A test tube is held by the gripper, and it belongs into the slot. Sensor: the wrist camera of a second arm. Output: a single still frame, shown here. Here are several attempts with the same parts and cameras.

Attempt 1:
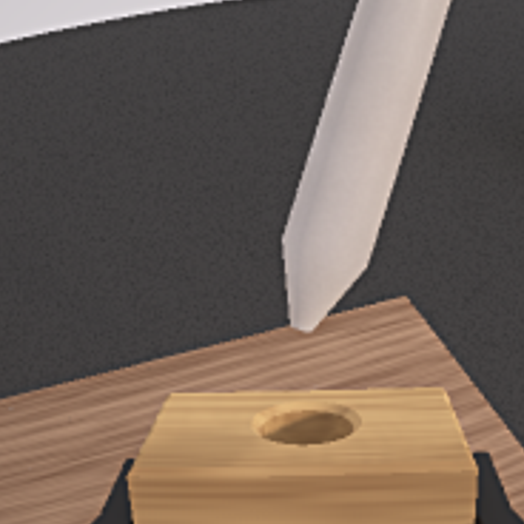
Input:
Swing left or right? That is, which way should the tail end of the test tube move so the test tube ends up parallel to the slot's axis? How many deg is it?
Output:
Left, 19 degrees

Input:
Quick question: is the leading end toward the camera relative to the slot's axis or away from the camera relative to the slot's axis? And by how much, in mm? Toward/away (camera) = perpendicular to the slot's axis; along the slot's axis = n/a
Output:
Away, 1.8 mm
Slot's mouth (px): (306, 421)
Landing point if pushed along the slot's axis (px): (304, 416)
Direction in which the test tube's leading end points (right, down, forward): [-0.30, 0.95, 0.12]

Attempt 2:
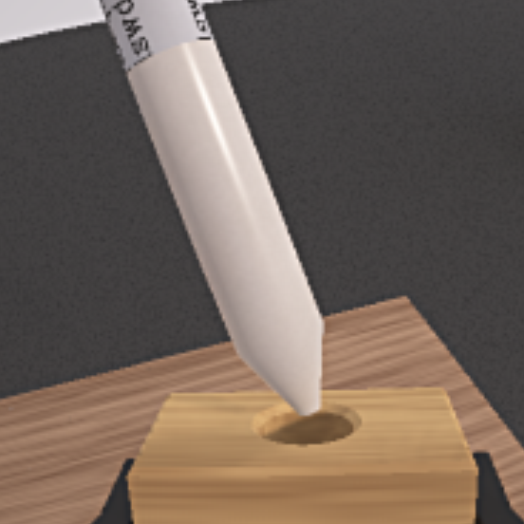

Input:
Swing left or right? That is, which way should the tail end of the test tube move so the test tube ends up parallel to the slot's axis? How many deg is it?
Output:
Right, 19 degrees

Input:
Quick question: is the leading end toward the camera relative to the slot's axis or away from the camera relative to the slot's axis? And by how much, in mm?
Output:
Toward, 3.2 mm
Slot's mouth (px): (306, 421)
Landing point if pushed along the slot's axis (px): (310, 430)
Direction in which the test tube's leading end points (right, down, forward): [0.36, 0.92, 0.17]

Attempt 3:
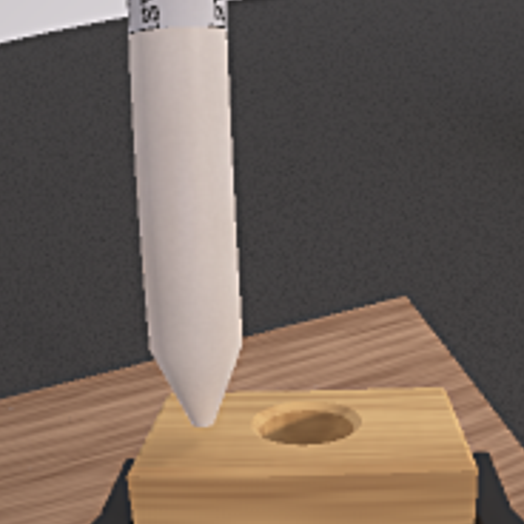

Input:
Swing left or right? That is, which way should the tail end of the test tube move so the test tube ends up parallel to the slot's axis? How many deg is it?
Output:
0 degrees

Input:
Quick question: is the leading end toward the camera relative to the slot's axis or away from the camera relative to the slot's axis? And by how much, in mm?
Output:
Toward, 4.5 mm
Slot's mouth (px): (306, 421)
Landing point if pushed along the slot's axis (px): (204, 440)
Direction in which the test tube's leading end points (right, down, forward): [0.04, 0.97, 0.24]

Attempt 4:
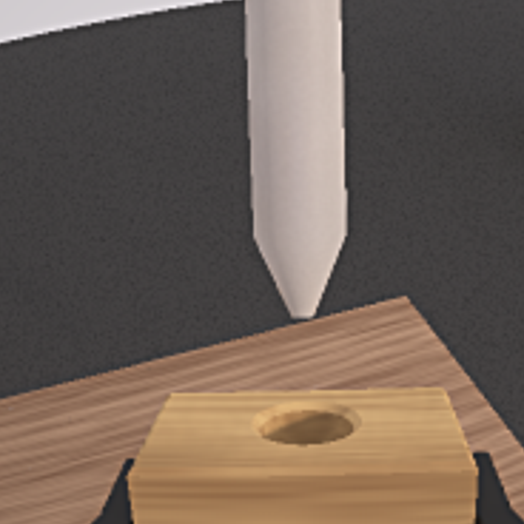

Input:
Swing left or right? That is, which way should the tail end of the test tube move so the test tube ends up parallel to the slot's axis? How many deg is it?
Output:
0 degrees

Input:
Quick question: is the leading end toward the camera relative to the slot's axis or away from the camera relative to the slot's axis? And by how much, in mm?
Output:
0.0 mm
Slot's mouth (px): (306, 421)
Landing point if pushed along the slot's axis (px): (306, 421)
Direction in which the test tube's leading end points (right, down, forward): [0.03, 0.96, 0.26]

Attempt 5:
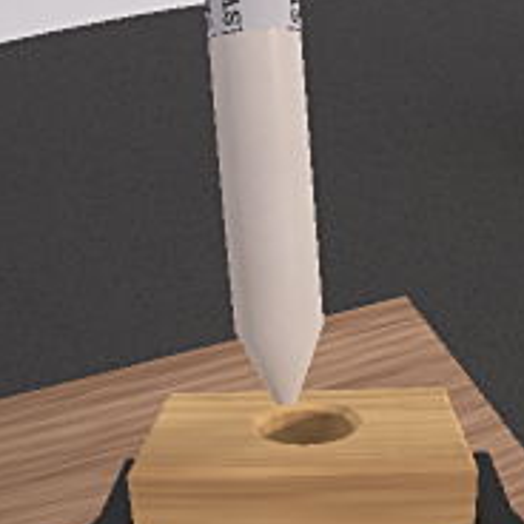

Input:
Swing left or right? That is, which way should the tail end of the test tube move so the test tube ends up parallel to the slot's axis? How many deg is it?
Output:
Right, 3 degrees

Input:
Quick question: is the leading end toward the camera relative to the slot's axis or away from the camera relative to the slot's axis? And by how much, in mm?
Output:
Away, 1.6 mm
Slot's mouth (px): (306, 421)
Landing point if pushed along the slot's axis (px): (286, 418)
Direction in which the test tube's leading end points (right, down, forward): [0.08, 0.97, 0.23]

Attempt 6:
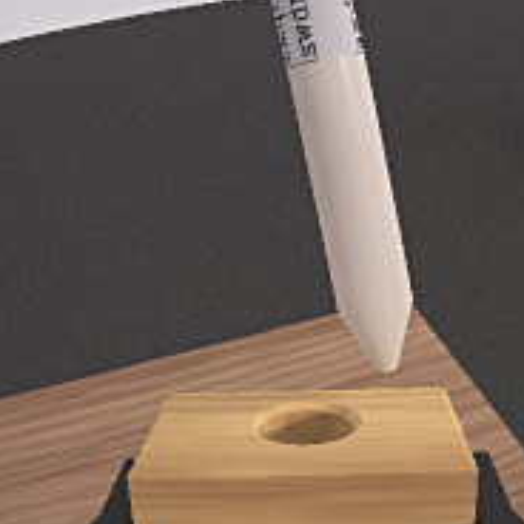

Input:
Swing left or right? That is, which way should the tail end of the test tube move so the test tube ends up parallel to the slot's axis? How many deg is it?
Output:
Right, 10 degrees

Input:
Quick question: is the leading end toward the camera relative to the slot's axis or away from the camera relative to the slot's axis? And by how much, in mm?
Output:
Away, 20.7 mm
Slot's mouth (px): (306, 421)
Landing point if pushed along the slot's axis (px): (387, 371)
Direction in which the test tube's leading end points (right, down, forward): [0.21, 0.95, 0.22]

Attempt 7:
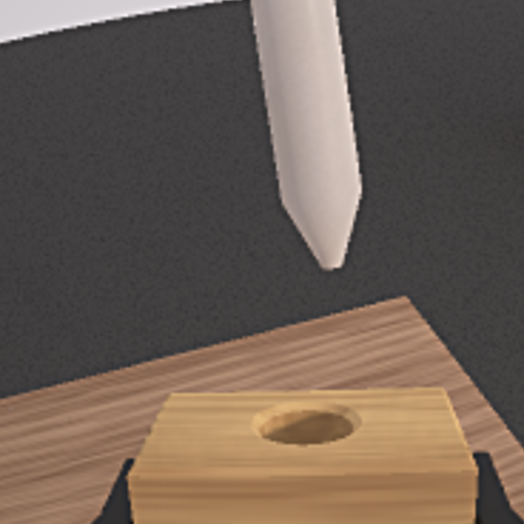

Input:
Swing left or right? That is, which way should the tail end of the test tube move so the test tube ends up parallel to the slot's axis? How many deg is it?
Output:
Right, 7 degrees

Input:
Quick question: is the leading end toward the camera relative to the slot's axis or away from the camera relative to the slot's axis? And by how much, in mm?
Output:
Away, 15.6 mm
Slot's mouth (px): (306, 421)
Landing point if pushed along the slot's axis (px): (334, 382)
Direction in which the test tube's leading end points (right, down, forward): [0.15, 0.95, 0.27]
